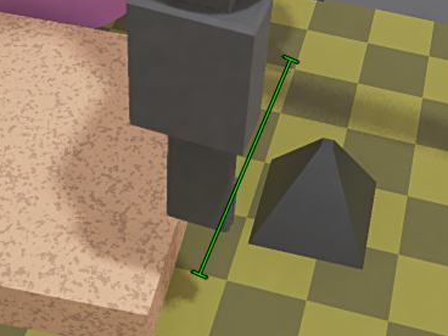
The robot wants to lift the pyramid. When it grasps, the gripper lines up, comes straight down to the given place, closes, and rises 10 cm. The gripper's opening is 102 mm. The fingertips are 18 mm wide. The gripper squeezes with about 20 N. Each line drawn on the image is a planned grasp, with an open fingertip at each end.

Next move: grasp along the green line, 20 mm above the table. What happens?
The fingers miss it, and close on air.
